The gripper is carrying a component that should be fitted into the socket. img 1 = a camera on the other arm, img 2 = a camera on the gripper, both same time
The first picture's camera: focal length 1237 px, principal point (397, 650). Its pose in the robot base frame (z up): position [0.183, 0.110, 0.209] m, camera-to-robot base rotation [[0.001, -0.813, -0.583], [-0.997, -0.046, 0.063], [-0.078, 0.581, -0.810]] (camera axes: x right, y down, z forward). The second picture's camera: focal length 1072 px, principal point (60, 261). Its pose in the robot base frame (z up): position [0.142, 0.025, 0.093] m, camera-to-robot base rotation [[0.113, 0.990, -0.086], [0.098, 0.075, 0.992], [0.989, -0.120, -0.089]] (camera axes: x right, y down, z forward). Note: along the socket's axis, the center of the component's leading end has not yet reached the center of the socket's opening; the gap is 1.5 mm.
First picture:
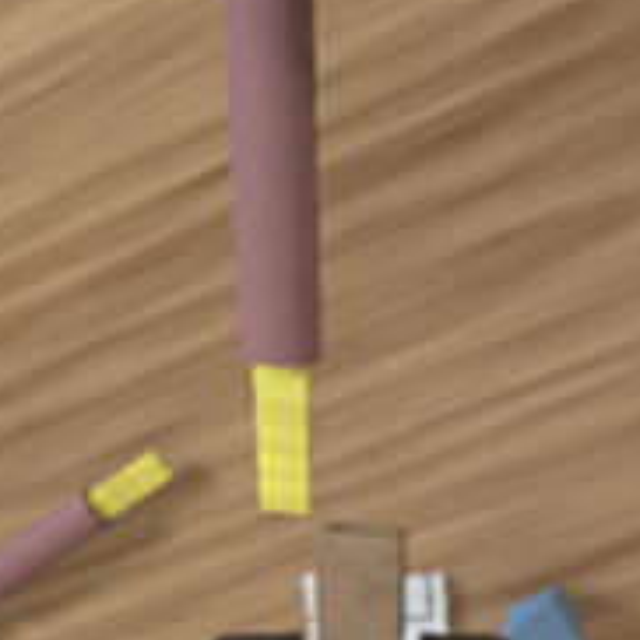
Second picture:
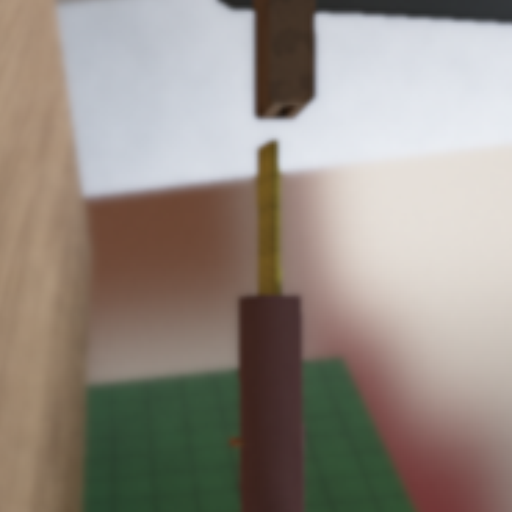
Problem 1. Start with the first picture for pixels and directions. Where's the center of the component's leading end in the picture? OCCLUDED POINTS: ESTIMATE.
(287, 509)
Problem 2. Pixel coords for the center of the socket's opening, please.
(360, 530)
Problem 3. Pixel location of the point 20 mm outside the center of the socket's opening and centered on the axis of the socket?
(359, 321)
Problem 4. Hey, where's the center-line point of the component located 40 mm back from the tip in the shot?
(270, 48)
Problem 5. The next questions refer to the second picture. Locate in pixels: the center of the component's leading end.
(267, 143)
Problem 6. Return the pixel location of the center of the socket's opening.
(284, 112)
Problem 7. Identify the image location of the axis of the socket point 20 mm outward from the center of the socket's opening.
(287, 335)
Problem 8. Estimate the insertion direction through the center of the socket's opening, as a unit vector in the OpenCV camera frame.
[0.00, -1.00, 0.08]
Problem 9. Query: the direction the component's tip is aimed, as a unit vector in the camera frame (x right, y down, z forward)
[0.00, -1.00, 0.08]
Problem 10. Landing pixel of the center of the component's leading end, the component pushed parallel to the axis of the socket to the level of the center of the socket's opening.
(267, 128)
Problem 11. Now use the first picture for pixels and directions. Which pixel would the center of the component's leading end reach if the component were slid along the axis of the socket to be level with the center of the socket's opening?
(287, 523)
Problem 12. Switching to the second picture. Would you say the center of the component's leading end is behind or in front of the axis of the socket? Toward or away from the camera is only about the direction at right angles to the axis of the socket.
Behind
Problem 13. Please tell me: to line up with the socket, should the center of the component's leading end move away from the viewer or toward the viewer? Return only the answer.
Toward
